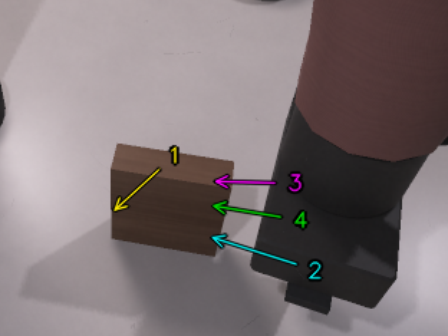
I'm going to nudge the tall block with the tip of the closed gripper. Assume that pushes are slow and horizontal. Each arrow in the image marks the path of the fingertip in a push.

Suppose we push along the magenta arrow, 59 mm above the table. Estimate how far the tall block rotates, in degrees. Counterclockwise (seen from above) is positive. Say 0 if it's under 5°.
0
